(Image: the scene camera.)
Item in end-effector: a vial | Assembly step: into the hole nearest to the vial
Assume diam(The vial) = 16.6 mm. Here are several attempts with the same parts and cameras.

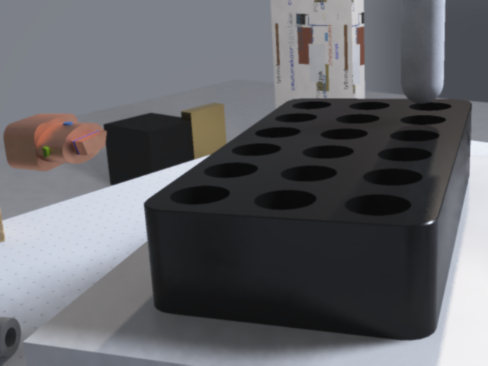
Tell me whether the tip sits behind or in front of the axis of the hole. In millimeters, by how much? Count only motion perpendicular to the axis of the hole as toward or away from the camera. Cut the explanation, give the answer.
0 mm

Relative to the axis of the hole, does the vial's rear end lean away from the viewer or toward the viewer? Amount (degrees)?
toward, 0.3°

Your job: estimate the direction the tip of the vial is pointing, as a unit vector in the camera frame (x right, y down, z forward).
[0.06, 0.95, 0.30]

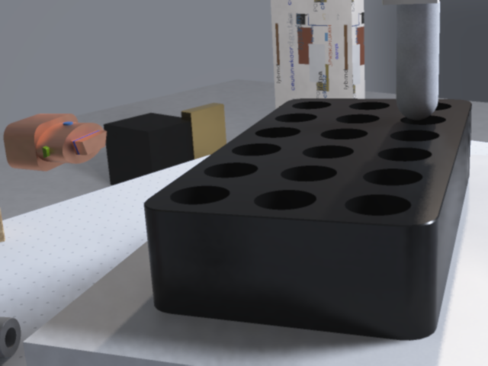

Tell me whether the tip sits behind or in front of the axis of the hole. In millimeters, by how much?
behind, 1 mm

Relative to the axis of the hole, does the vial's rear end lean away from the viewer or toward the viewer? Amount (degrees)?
0.0°

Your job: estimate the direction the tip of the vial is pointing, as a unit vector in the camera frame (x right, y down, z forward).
[0.06, 0.95, 0.29]

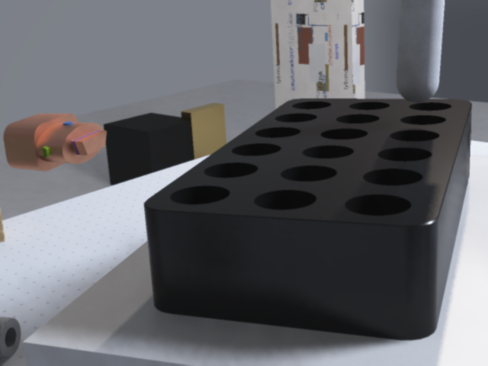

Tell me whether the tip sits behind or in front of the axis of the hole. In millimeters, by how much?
in front, 4 mm

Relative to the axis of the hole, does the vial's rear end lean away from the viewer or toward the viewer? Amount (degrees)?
toward, 2.1°

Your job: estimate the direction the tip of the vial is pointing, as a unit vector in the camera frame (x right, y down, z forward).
[0.02, 0.94, 0.34]
